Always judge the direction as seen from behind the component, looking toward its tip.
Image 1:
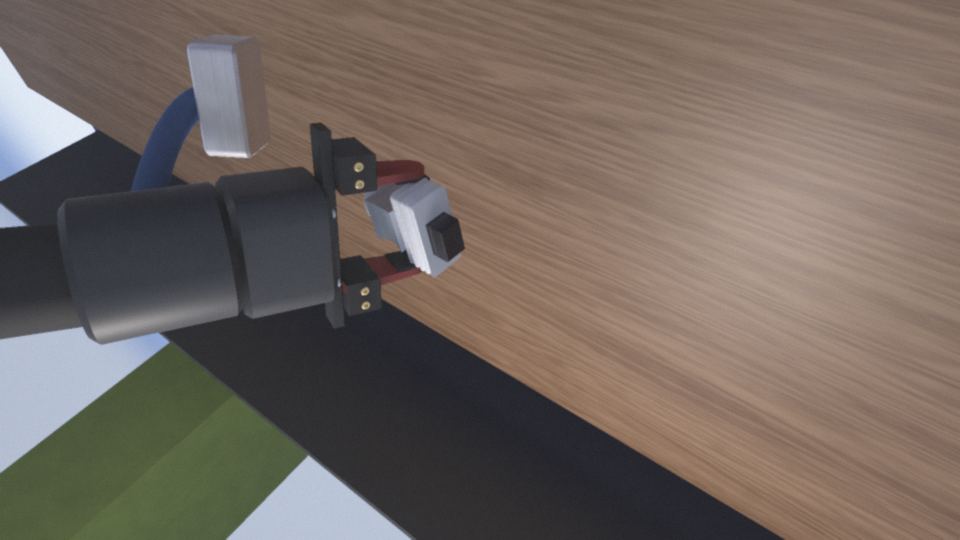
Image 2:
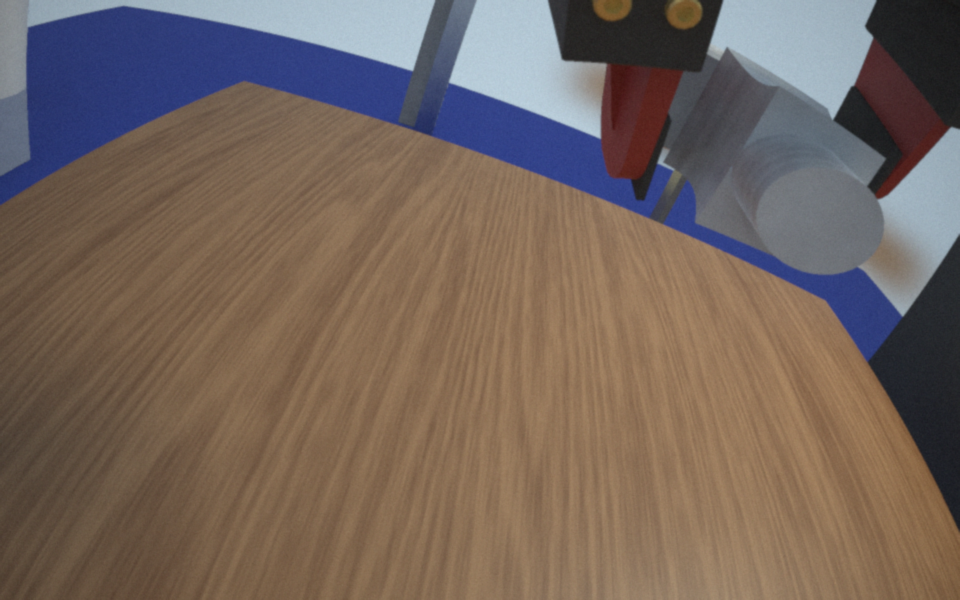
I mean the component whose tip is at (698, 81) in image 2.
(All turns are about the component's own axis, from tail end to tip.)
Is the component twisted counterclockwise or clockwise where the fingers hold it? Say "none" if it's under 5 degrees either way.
Clockwise
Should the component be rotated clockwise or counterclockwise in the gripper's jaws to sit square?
Counterclockwise
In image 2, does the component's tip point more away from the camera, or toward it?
Away
